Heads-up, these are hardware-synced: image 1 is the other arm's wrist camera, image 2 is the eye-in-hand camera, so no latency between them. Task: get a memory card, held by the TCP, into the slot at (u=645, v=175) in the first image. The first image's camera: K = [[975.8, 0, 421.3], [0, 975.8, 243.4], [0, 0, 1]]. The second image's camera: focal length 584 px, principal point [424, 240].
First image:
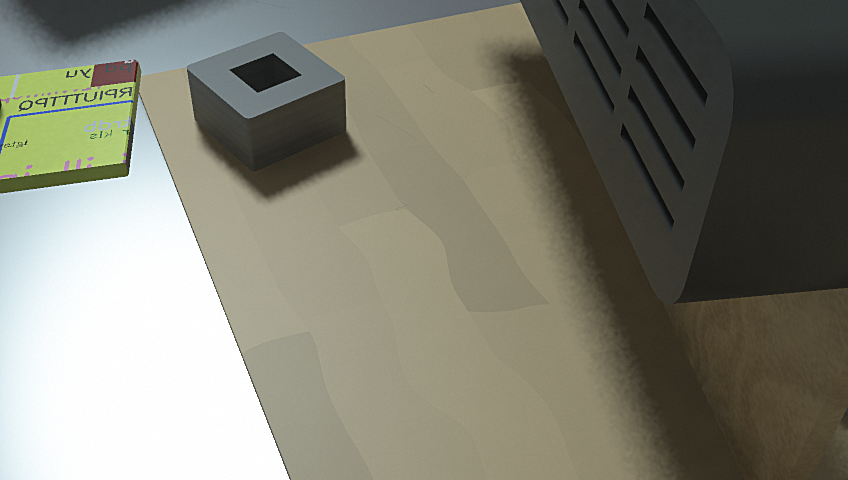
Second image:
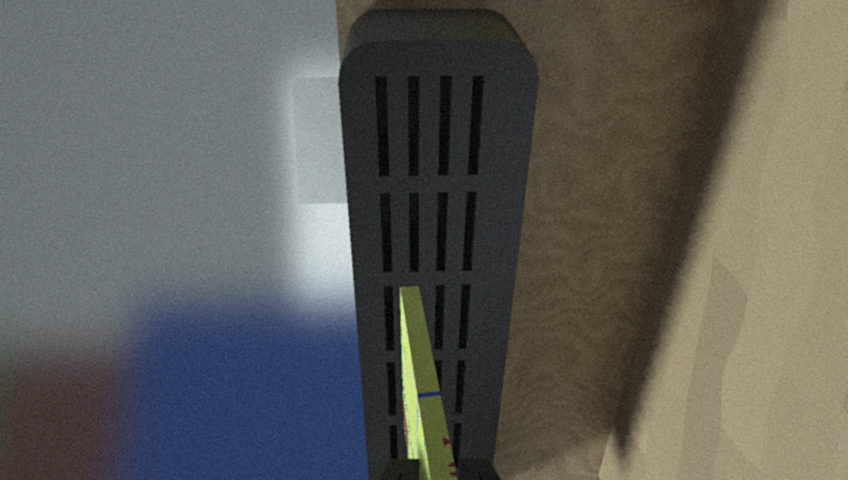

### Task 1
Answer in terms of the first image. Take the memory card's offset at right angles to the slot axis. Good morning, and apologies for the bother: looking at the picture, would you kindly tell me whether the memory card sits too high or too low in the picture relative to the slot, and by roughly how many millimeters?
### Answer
Too high, by 13.5 mm

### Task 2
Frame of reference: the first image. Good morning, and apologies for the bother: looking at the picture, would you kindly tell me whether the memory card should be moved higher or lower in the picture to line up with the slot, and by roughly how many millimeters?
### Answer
Lower, by 13.5 mm

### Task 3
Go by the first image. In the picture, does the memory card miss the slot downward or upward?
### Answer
It misses upward in the picture.

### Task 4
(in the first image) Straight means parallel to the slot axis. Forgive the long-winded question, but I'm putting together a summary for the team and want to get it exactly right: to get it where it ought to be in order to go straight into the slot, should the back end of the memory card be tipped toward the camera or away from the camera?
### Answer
Toward

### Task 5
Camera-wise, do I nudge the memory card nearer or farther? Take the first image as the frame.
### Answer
farther

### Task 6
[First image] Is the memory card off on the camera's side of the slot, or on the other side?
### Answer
the camera's side

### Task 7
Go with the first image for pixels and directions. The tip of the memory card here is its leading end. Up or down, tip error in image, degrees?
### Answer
Up 4°

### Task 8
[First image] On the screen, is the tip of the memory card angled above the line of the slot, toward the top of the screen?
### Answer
Yes

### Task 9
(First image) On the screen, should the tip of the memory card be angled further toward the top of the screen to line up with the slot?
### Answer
No
